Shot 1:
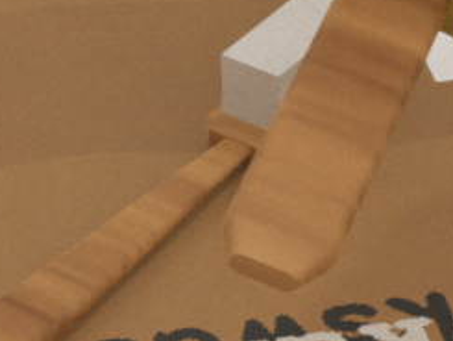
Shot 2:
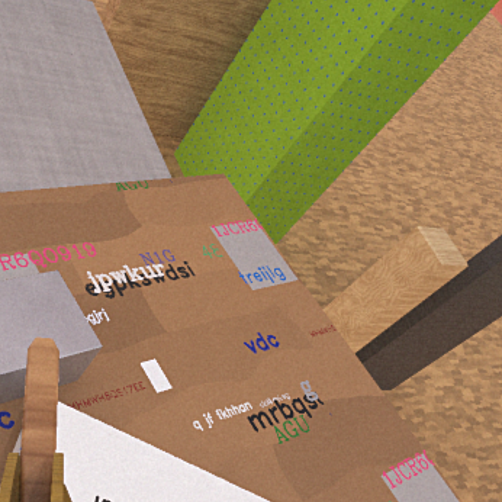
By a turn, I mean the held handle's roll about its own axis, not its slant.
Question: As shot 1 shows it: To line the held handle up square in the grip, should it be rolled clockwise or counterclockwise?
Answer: clockwise
